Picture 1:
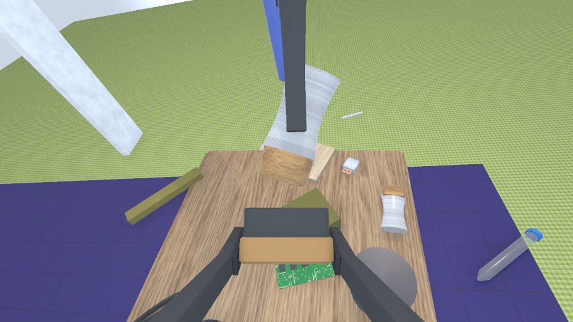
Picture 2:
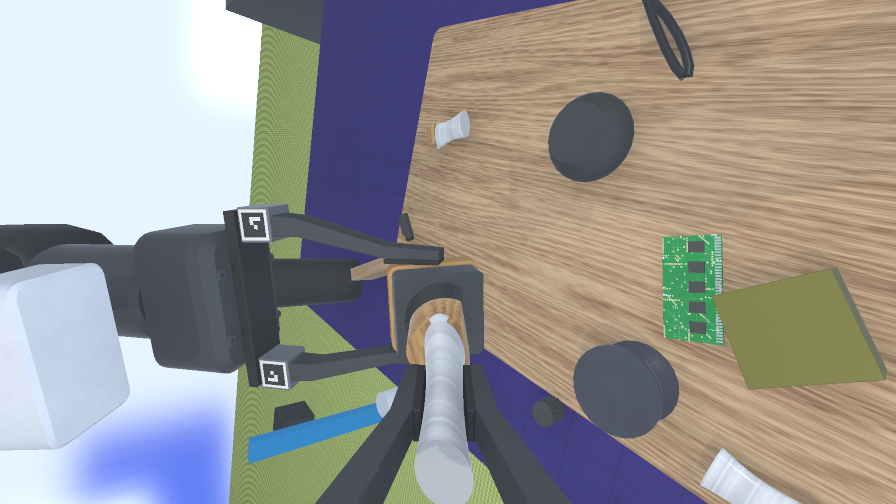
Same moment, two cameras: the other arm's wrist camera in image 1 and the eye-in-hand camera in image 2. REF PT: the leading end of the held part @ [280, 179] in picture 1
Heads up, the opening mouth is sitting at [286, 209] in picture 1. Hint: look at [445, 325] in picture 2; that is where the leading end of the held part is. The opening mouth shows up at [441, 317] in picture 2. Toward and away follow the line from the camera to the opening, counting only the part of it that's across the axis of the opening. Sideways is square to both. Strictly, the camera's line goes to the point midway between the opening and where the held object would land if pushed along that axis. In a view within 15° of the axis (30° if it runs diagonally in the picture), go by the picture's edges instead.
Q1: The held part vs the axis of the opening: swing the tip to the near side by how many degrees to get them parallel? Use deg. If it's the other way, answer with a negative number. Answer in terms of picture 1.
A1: +13
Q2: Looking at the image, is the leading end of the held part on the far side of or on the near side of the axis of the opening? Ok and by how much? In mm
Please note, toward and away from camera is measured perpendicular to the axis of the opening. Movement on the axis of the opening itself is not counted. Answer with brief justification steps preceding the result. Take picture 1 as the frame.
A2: Picture 1: tip at [280, 179], opening at [286, 209]
Picture 2: tip at [445, 325], opening at [441, 317]
Let g be the gap along the axis, d the offset away from picture 1's camera, and s the offset to the right in picture 1
s ≈ -3.1 mm
In picture 1 it looks 15.9 mm out along the axis: 1.0 g - 0.04 d = 15.9
In picture 2 it looks -0.2 mm across the axis (right is positive): 0.91 d - 0.42 s = -0.2
Solving: g = 15.8 mm, d = -1.7 mm
Answer: 1.7 mm to the near side
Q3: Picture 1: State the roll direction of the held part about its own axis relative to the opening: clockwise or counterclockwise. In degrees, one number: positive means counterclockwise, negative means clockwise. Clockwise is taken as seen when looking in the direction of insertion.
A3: +9
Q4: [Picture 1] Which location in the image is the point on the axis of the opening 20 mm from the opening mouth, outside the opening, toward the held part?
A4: [286, 172]
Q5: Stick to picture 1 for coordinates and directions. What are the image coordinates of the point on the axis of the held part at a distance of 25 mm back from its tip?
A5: [294, 135]
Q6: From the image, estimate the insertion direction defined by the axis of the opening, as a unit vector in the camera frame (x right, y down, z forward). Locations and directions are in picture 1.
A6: [0.00, 0.97, -0.22]
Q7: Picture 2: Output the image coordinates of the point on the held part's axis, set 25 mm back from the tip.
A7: [444, 373]
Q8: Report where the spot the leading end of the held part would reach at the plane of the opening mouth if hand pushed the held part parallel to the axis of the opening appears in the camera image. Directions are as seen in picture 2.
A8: [437, 311]
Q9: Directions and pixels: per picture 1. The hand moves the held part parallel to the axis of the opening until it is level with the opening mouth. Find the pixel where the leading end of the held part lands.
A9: [280, 209]
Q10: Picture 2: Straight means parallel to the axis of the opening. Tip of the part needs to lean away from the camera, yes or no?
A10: Yes
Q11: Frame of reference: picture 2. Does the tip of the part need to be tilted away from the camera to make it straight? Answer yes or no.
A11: yes
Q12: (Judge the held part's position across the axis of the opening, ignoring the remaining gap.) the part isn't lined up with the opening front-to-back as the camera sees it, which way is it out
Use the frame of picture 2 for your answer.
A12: forward, toward the camera
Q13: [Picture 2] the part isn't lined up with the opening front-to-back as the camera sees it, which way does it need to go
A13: back, away from the camera
